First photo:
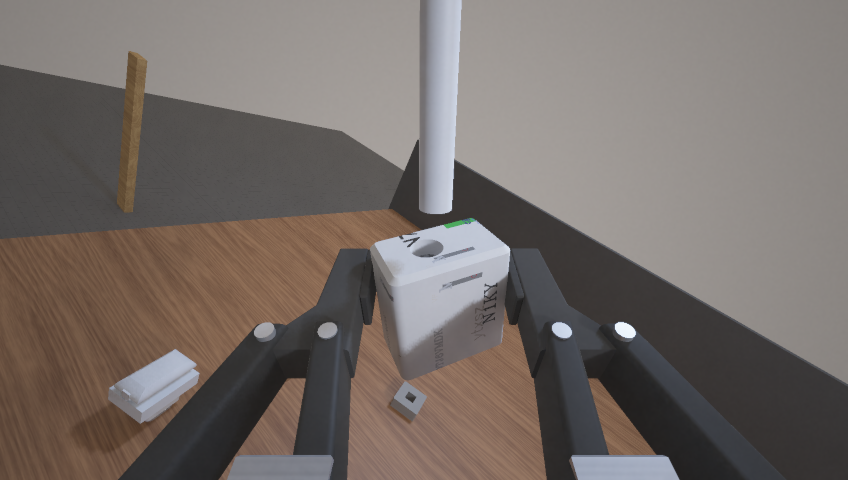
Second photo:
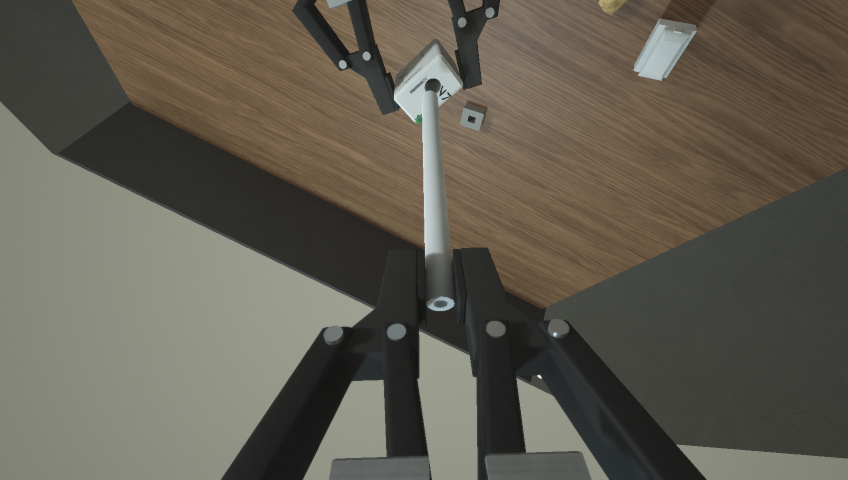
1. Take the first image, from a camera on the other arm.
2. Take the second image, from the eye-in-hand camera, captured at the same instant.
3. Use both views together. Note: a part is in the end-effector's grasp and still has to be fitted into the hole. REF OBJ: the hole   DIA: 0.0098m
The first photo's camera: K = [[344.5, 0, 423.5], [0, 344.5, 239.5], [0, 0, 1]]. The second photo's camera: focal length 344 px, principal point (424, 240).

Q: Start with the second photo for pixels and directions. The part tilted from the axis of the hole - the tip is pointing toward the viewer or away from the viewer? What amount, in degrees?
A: 6.4 degrees toward
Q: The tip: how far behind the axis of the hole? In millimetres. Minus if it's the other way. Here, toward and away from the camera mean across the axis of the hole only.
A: 2
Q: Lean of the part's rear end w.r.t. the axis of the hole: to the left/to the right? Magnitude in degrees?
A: 2.9 degrees left
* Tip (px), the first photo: (435, 208)
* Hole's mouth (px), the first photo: (426, 248)
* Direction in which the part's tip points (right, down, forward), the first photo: [-0.01, 0.90, 0.43]
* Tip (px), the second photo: (429, 98)
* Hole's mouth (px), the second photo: (432, 87)
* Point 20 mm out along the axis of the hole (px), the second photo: (435, 99)
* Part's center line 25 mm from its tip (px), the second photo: (431, 121)
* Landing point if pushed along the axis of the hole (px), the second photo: (428, 91)
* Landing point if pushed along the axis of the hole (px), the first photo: (436, 245)
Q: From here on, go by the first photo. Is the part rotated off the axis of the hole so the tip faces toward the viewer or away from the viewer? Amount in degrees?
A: 6.0 degrees toward
